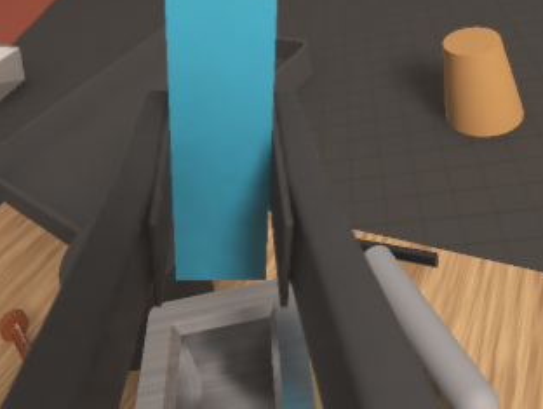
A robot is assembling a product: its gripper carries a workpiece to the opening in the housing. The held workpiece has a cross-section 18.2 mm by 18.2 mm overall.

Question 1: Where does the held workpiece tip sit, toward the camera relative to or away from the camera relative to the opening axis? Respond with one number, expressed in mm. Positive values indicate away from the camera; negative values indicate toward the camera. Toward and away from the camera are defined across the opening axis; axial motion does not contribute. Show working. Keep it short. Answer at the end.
Bottom at (221, 248), opening at (221, 364)
Gap along the axis ≈ 16.4 mm
Pushed straight in, it lands at (242, 301)
Its miss has a component of 45.2 px away from the camera
Scale that way ≈ 3.95 px/mm
Offset = 45.2 / 3.95 = 11.4 mm
So: 11.4
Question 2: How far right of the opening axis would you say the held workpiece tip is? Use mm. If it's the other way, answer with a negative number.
9.3
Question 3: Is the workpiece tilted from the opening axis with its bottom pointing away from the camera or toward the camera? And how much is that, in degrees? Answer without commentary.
away, 6 deg
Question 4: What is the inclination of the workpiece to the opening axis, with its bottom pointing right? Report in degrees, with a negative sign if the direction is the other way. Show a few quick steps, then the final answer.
Bottom at (221, 248)
50 mm back along its center line: (221, 42)
If it were straight, that would be at (141, 53)
The difference has a component of 75.1 px right
At about 5.37 px/mm, that's 75.1 / 5.37 = 14.0 mm
Its back end leans asin(14.0 / 50) = 16° that way, so its bottom points left
So: -16
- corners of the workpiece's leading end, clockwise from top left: (185, 220), (256, 220), (261, 280), (180, 280)
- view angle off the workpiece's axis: 44 deg
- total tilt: 17 deg
